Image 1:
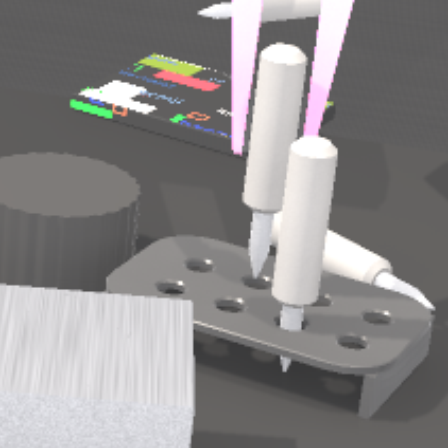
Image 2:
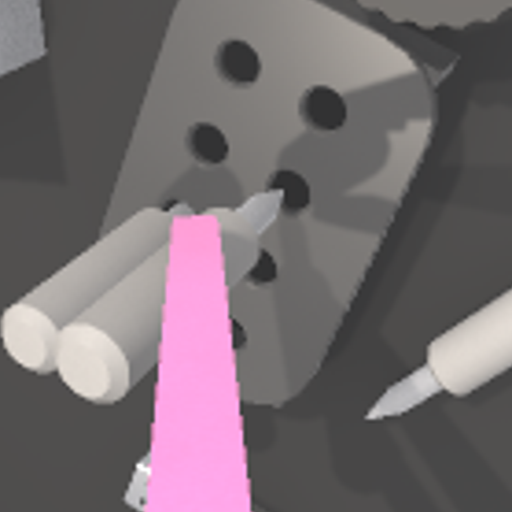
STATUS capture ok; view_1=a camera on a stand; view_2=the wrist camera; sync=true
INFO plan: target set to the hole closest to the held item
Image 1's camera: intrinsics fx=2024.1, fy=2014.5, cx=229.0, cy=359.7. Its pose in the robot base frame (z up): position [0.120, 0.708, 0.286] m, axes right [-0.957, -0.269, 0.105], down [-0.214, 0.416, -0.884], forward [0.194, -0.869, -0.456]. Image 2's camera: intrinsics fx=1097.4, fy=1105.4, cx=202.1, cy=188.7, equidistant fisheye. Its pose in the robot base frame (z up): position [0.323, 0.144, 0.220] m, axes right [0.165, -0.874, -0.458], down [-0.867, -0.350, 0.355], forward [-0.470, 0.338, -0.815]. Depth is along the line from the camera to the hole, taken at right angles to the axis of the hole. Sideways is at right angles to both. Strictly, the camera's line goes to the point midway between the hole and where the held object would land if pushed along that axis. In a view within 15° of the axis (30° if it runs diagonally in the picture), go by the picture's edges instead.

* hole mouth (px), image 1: x=257, y=281
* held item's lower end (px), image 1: x=255, y=277
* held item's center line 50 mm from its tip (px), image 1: x=276, y=111
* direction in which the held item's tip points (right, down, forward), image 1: [-0.11, 0.88, 0.46]
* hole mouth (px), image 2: x=288, y=193
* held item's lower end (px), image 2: x=281, y=191
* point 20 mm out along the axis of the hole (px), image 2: x=242, y=234
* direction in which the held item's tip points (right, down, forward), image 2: [0.46, -0.36, 0.81]
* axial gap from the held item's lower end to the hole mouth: 1.5 mm
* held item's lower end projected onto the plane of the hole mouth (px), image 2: x=285, y=188
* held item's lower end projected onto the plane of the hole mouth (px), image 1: x=254, y=282
